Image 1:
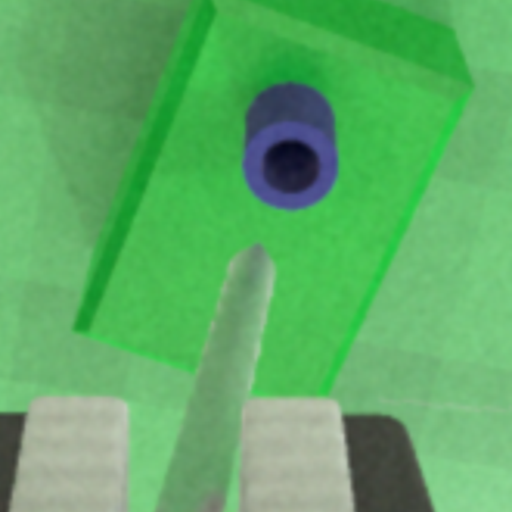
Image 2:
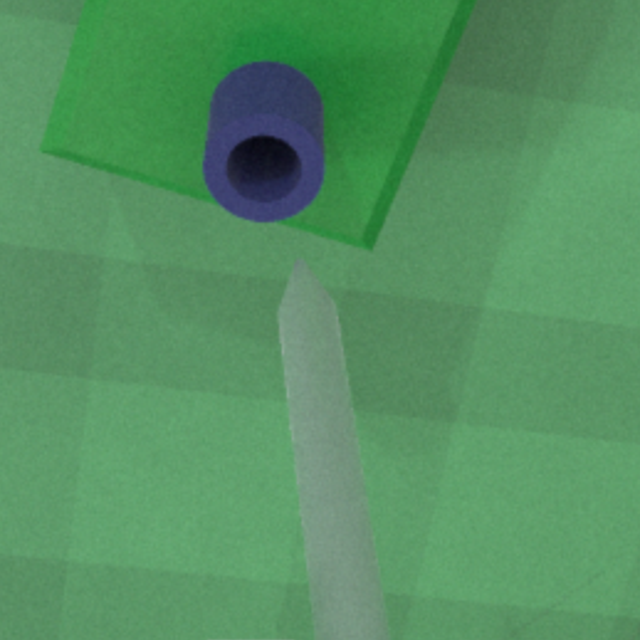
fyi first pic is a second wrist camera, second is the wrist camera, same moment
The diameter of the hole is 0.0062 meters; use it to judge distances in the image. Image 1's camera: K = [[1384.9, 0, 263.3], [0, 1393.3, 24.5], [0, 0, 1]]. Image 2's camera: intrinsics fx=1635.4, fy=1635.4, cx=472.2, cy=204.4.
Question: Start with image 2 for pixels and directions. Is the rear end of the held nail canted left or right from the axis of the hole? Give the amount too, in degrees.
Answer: 5° right
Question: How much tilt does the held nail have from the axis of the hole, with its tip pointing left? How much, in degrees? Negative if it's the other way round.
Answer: 5
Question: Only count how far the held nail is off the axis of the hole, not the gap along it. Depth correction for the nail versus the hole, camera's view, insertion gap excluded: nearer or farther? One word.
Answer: farther
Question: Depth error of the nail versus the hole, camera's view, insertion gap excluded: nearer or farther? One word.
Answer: nearer
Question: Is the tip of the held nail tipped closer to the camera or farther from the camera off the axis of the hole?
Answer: Closer
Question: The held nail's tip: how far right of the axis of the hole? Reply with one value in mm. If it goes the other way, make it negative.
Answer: 3.0
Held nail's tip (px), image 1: (258, 245)
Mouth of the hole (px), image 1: (290, 166)
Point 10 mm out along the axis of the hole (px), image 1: (291, 210)
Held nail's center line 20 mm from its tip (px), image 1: (234, 339)
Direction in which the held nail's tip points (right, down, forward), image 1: [0.09, -0.21, 0.97]
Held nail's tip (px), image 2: (300, 261)
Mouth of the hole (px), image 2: (264, 169)
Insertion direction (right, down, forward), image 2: [-0.09, -0.46, 0.88]
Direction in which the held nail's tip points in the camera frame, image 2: [-0.17, -0.56, 0.81]
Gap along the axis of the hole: 16.3 mm
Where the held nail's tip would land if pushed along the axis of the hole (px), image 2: (300, 163)
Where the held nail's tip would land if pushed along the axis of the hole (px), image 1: (261, 169)
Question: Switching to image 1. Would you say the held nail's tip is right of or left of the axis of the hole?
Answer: Left
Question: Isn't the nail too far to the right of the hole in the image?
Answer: No
